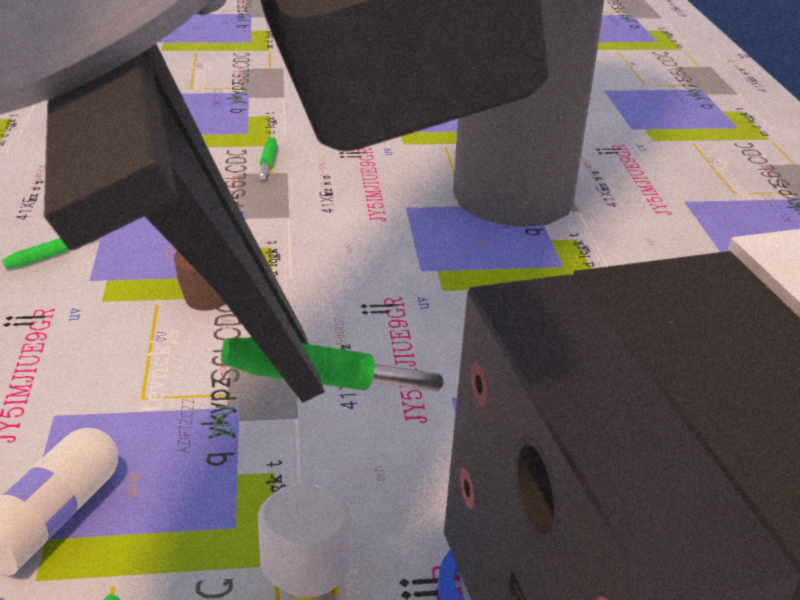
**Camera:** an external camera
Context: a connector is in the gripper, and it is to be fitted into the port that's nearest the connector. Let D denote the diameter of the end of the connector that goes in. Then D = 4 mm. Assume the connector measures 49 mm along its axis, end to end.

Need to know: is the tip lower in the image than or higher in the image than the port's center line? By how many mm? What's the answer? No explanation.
1.6 mm higher
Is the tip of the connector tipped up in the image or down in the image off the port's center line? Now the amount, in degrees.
15 degrees down
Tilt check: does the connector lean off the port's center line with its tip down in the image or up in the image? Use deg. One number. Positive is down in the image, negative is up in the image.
+15
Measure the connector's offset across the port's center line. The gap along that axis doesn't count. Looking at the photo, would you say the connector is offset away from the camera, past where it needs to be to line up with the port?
No
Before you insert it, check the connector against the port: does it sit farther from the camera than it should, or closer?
Closer
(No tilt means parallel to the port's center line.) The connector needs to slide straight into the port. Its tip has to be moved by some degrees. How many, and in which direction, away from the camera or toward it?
14 degrees, toward the camera.
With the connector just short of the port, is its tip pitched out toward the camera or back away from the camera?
Back away from the camera
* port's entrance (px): [479, 384]
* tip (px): [440, 382]
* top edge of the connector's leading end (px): [440, 376]
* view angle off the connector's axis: 61 degrees
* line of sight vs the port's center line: 72 degrees
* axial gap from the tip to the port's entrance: 9.2 mm
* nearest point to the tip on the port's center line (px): [439, 390]
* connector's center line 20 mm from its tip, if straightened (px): [351, 396]
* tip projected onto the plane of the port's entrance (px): [479, 376]
